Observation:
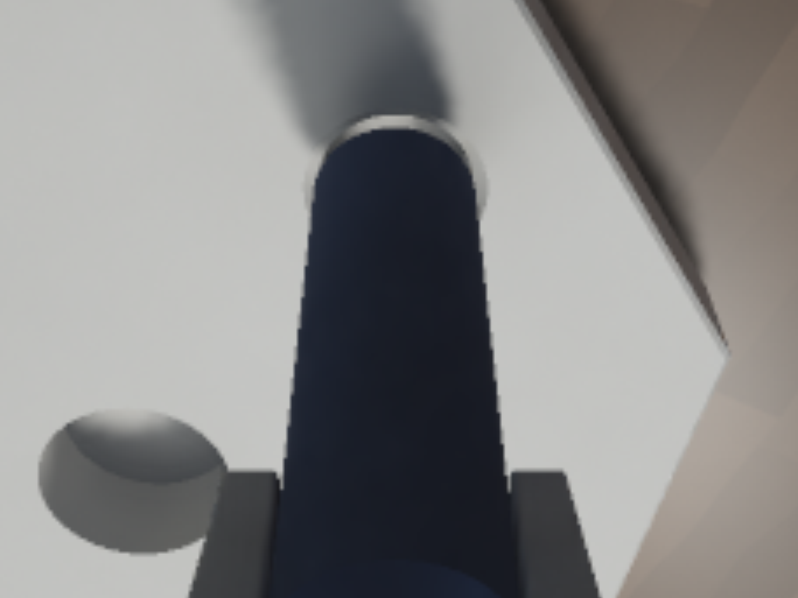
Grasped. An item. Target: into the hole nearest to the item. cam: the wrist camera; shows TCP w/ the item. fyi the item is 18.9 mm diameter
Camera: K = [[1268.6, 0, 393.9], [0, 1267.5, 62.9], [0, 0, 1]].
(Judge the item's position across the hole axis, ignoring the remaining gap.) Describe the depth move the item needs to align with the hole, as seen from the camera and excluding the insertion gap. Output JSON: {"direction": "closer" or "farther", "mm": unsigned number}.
{"direction": "farther", "mm": 4.0}

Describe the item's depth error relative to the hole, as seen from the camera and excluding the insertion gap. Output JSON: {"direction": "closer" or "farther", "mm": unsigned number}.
{"direction": "closer", "mm": 4.0}

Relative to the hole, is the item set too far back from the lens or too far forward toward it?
Too far forward toward the lens, 4.0 mm.
